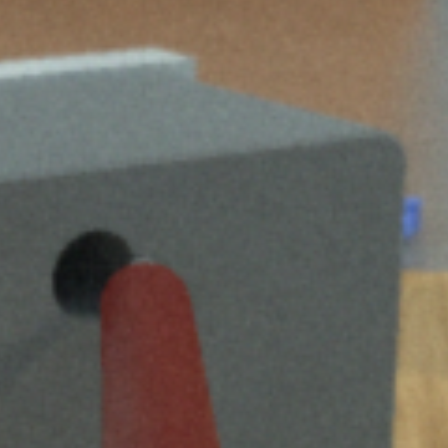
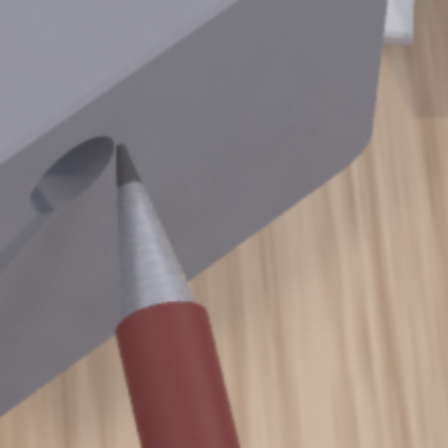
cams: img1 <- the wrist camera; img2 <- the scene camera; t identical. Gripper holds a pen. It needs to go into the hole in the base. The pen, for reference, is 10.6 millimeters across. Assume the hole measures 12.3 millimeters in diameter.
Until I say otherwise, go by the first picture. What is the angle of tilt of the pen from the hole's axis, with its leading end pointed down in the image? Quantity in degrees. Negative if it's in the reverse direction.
-13

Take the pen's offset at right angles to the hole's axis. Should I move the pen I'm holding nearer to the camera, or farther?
I should move it nearer.

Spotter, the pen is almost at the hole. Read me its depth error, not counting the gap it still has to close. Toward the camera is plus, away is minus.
-4 mm

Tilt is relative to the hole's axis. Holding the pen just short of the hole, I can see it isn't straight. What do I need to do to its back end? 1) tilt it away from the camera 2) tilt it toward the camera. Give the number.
1
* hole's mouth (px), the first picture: (94, 276)
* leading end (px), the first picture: (140, 258)
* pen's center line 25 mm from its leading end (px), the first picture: (146, 311)
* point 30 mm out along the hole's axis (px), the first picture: (213, 335)
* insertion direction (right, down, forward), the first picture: [-0.44, -0.31, 0.84]
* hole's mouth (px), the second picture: (72, 175)
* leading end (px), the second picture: (120, 146)
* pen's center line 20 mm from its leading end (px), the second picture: (156, 300)
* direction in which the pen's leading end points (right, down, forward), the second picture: [-0.21, -0.84, 0.51]
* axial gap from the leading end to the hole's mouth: 1 mm
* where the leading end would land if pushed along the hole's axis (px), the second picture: (113, 138)
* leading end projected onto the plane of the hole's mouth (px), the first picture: (135, 255)

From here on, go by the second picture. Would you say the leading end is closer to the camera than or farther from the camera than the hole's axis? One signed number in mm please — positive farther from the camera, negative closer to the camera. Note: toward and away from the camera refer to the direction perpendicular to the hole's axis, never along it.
0

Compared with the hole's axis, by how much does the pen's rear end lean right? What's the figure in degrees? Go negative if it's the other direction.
-25

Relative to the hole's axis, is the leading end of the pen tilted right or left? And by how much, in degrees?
25° right
